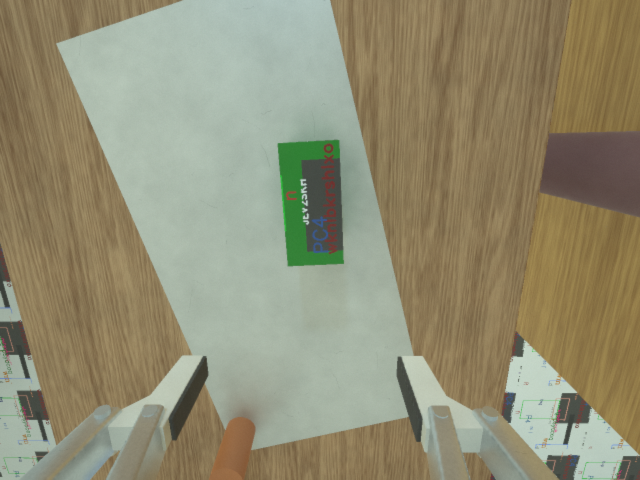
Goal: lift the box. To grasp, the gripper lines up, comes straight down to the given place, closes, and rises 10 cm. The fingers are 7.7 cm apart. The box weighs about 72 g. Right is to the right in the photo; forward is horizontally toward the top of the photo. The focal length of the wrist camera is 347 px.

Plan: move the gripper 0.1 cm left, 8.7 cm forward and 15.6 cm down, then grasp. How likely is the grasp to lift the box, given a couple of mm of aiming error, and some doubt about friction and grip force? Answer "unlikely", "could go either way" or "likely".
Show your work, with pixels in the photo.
Open fingertips: (262, 141) and (363, 140)
Their height above the table: 4.6 cm
Way in: clear.
The fingers overlap it by 2.9 cm from their tips.
Width at the pads: 4.2 cm
Once gripped, the pads press on it head-on.
Weight: about 72 g
Center of mass: (313, 198), 4.5 cm horizontally from the middle of where it's gripped
The pads can hold that.
Answer: likely
